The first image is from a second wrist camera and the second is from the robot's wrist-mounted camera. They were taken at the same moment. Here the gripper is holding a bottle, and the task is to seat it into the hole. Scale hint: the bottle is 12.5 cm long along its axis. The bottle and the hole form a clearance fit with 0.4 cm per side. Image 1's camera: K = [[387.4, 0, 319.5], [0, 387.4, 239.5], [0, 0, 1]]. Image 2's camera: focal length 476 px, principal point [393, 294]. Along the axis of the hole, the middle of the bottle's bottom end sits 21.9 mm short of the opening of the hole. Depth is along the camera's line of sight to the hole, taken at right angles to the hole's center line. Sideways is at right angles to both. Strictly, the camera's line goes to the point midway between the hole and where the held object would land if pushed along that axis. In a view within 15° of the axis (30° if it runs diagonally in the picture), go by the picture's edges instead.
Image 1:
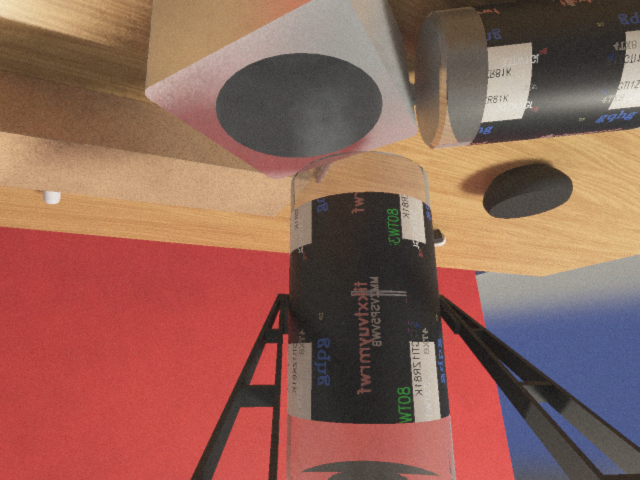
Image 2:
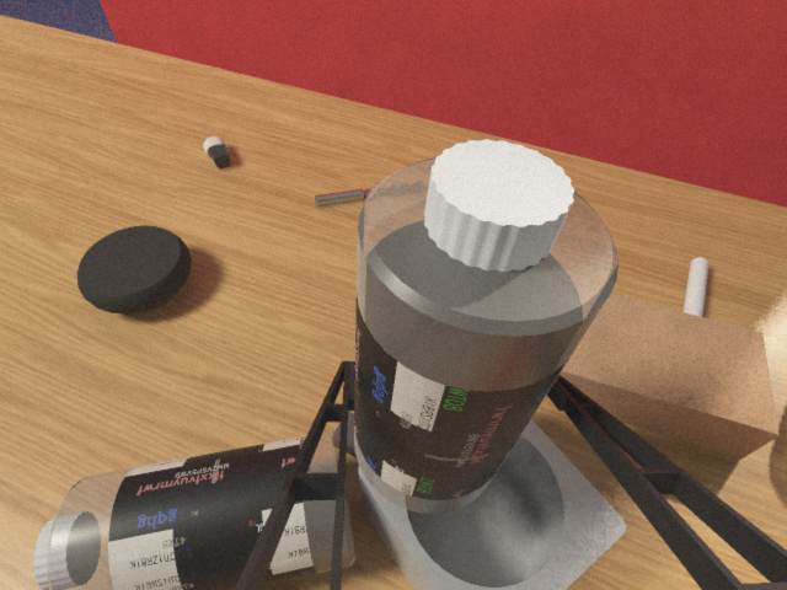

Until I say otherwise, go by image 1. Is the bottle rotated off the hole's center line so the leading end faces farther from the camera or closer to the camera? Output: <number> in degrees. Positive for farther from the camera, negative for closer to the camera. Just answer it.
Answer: -1
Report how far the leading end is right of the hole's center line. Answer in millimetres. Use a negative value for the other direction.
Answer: 21.8
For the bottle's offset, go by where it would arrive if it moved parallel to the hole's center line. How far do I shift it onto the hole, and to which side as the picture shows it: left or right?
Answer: 21.8 mm to the left
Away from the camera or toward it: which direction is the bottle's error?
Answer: Away from the camera.
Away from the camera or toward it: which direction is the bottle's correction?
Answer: Toward the camera.
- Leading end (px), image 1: [358, 182]
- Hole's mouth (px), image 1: [300, 115]
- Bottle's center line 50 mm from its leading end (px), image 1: [362, 298]
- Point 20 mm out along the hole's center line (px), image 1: [302, 159]
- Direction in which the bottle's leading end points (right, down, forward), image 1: [-0.01, -0.96, 0.28]
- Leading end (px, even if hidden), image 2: [426, 439]
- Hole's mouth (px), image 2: [483, 495]
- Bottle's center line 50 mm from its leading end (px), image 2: [445, 373]
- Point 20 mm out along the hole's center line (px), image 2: [492, 480]
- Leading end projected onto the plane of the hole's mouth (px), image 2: [422, 458]
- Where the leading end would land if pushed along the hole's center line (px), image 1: [353, 138]
